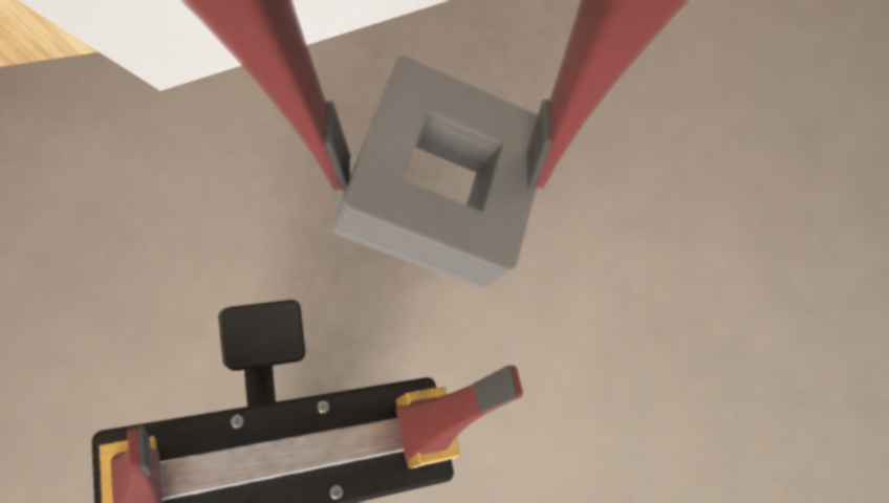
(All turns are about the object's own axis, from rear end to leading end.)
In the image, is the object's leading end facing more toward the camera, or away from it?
away
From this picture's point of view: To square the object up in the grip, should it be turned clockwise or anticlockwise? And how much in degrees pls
anticlockwise, 17°
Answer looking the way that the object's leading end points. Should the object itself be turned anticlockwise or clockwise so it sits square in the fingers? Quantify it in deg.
anticlockwise, 17°
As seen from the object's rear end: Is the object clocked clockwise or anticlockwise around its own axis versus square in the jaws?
clockwise
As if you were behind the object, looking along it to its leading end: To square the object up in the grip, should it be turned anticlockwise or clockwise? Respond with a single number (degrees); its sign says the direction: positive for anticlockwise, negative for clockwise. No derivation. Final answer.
+17
